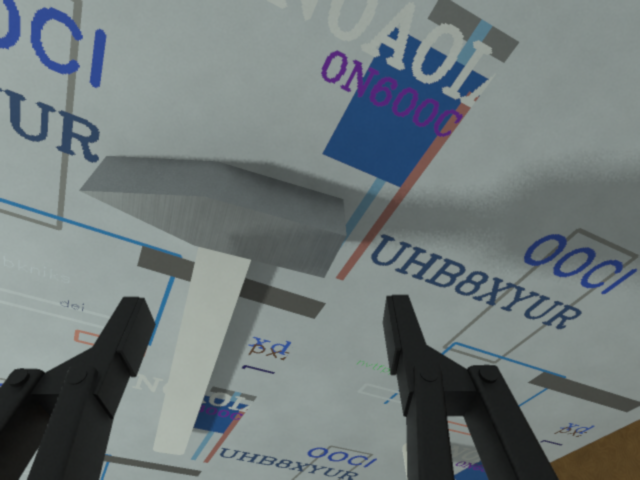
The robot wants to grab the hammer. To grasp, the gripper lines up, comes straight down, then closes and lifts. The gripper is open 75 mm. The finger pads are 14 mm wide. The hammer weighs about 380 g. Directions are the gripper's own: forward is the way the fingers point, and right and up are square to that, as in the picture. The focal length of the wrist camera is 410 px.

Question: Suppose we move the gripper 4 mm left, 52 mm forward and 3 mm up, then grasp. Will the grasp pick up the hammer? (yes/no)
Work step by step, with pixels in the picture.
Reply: Open fingertips: (178, 208) and (360, 207)
Their height above the table: 4 mm
Way in: a finger hits the hammer at (160, 226).
Answer: no
